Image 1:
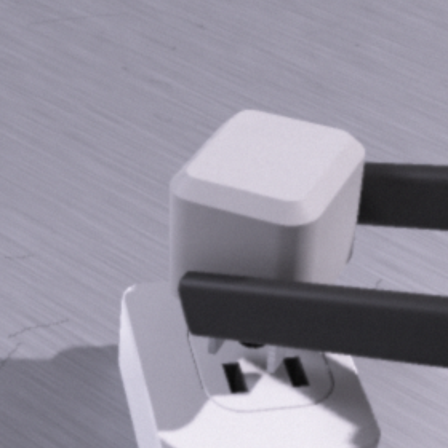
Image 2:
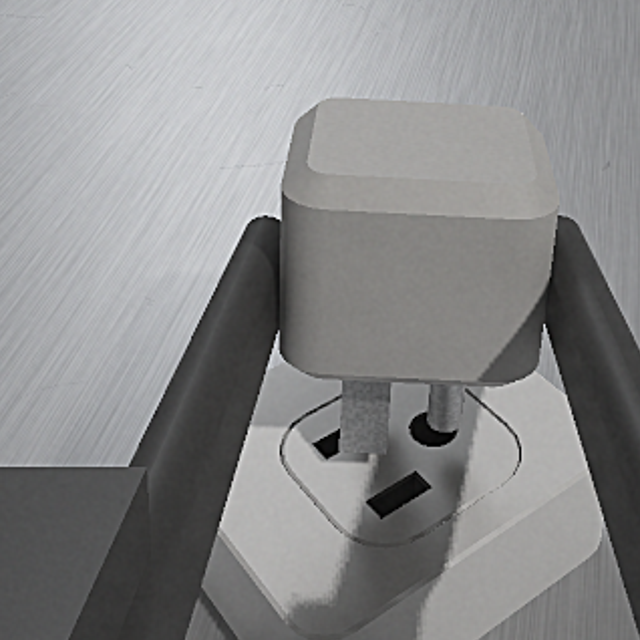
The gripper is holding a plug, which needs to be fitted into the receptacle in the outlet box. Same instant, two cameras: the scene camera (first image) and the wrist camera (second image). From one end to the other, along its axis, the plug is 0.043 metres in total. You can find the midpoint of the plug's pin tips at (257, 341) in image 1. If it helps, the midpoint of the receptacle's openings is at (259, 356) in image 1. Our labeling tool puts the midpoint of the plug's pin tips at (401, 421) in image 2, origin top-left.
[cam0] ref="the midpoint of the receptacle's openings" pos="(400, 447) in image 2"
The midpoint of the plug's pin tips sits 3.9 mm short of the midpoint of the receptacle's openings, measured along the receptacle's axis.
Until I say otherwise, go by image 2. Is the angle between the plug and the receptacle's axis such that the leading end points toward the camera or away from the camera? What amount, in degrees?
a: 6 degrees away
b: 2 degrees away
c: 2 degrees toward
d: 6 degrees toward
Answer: d

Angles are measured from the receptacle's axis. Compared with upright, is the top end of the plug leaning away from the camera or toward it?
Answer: away

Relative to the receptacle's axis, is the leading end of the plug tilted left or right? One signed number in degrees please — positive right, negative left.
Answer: -4

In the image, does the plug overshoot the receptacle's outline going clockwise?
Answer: Yes.

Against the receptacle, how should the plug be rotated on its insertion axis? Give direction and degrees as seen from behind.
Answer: Anticlockwise 38°

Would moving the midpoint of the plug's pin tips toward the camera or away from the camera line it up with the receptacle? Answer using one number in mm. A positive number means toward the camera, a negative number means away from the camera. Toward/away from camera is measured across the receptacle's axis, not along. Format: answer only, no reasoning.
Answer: 1

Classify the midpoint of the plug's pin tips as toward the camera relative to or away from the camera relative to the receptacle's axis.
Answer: away
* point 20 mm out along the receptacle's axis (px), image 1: (272, 284)
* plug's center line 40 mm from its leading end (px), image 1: (268, 169)
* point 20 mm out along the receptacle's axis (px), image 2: (399, 337)
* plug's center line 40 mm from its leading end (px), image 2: (419, 162)
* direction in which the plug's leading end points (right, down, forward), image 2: [-0.06, 0.91, 0.40]
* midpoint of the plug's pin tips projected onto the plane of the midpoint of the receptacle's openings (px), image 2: (401, 441)
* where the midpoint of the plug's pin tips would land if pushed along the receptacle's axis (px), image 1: (254, 354)

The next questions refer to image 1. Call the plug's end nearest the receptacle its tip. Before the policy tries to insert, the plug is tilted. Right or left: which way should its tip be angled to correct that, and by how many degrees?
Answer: Left, 5 degrees

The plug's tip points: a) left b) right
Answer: b

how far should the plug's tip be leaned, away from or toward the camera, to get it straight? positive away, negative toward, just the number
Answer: +5°
